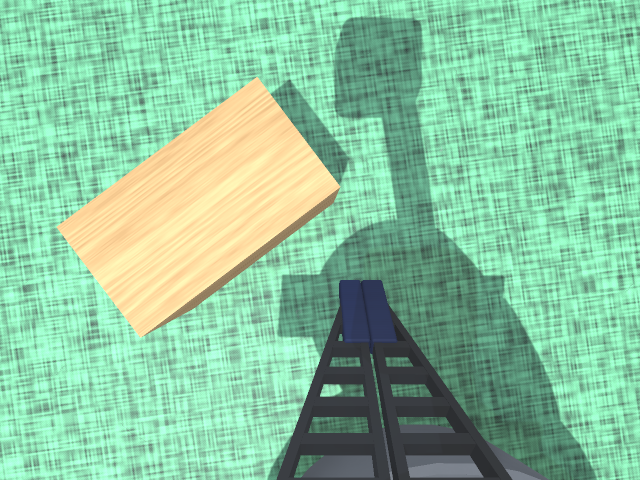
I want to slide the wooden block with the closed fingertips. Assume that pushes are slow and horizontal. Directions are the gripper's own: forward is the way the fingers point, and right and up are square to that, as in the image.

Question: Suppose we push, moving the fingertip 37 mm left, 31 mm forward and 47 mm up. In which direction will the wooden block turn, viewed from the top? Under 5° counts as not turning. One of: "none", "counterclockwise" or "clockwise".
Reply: counterclockwise

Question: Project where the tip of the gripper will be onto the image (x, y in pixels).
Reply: [265, 140]
